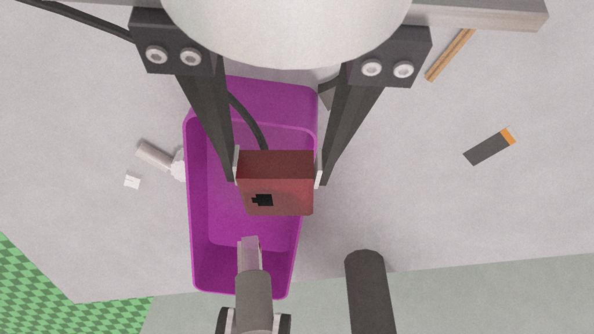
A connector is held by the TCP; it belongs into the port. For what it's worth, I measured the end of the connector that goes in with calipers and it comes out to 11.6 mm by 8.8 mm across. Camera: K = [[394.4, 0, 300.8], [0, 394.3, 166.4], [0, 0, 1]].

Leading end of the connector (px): [251, 242]
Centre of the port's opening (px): [264, 200]
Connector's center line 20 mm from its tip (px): [253, 289]
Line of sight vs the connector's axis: 63.8 degrees
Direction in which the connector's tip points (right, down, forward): [-0.12, -0.80, 0.59]
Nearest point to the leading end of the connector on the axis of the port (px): [261, 242]
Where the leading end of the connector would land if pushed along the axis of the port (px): [254, 200]

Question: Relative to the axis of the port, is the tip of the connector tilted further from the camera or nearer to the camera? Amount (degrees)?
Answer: Further, 5.7 degrees

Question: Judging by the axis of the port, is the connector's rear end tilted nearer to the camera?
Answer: Yes

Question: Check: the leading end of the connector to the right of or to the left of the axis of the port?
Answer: Left

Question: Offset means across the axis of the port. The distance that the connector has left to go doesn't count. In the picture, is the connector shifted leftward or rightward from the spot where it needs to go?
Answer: It's shifted leftward.

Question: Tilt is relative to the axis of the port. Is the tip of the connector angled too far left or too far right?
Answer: Too far left

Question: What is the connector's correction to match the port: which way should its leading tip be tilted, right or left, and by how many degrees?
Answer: Right, 7.0 degrees
